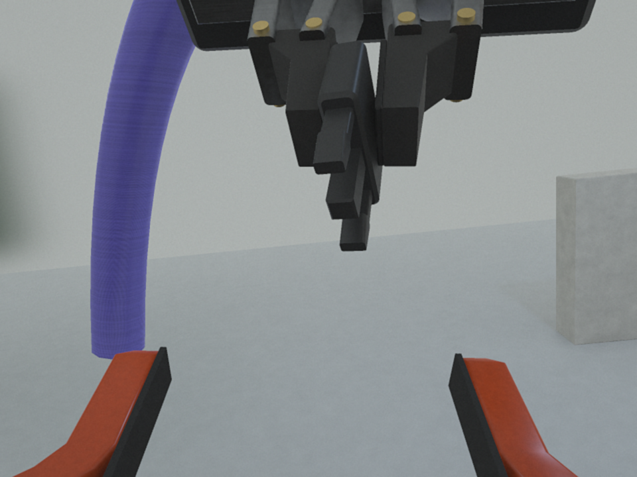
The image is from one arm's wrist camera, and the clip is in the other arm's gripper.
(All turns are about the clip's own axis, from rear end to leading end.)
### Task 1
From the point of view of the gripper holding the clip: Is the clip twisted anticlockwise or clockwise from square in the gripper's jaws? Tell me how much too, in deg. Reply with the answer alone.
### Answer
Clockwise, 6.8°
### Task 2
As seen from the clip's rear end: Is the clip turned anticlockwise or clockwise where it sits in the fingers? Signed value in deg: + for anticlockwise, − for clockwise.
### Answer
-6.8
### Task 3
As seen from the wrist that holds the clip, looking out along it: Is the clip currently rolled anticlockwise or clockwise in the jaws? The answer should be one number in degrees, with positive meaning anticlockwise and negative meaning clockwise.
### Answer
-6.8
